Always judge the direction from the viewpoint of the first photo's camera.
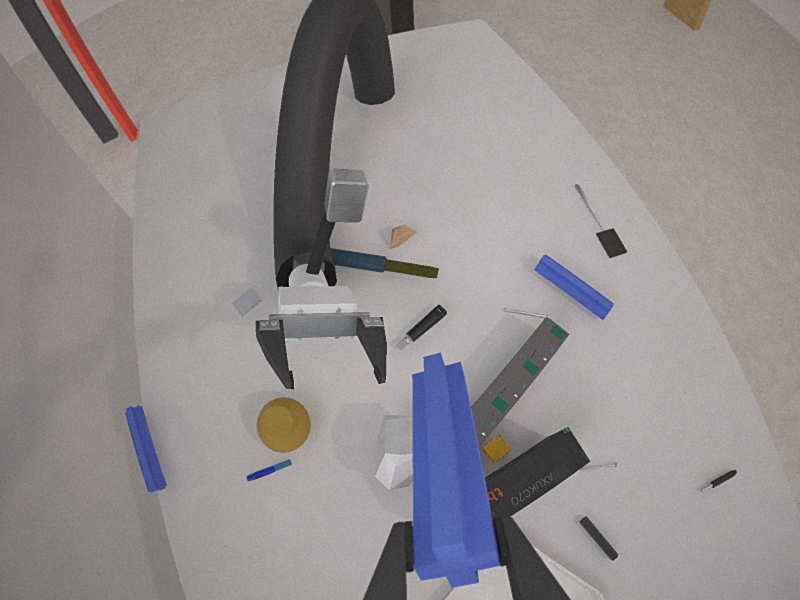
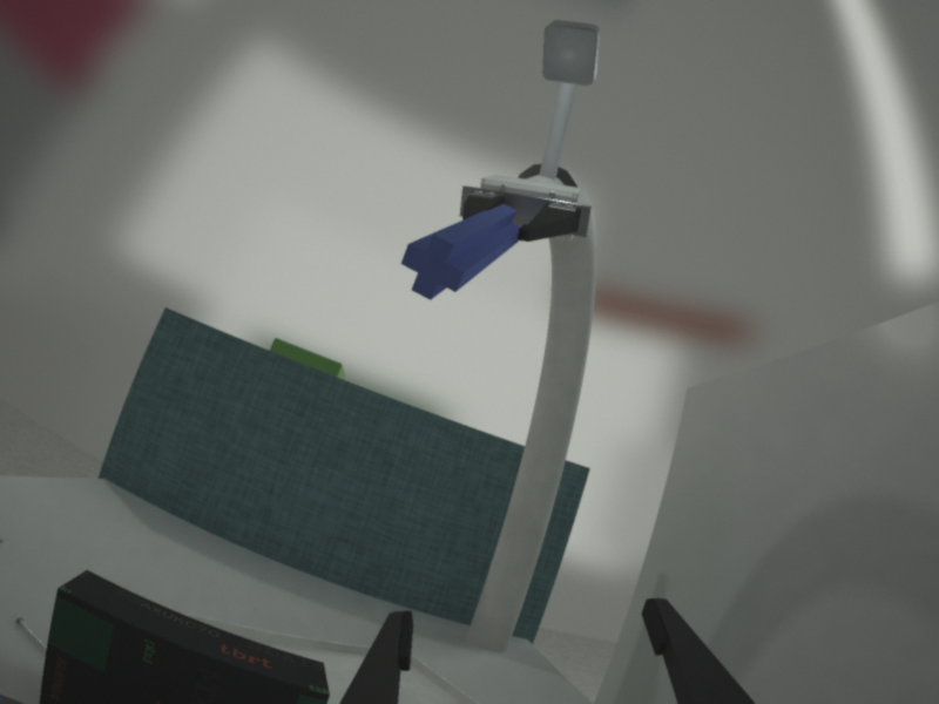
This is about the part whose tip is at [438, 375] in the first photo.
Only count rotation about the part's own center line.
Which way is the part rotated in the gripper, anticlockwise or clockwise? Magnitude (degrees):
anticlockwise, 17°
